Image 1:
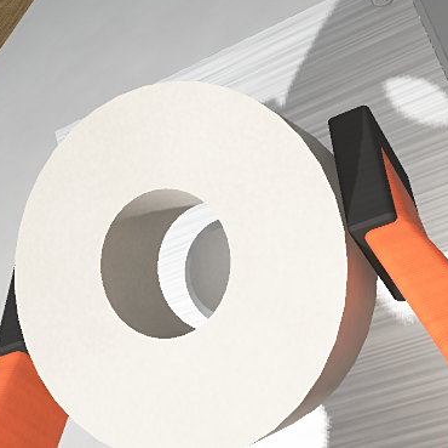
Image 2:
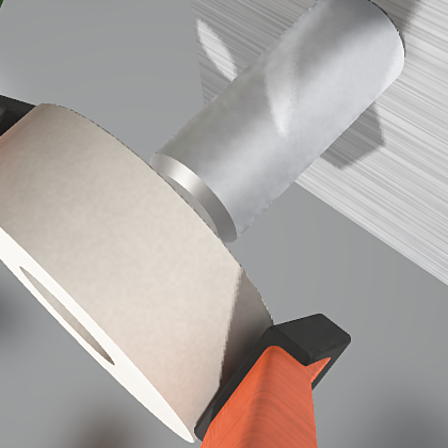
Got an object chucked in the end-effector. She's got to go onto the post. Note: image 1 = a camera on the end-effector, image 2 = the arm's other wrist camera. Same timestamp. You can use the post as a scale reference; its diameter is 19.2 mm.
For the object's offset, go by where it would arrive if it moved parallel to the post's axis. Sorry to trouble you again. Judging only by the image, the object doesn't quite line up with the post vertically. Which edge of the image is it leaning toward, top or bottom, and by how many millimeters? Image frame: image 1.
Top, 0.7 mm

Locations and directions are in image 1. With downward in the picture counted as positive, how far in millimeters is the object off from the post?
-0.7 mm

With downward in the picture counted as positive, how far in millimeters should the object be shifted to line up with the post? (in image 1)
+0.7 mm
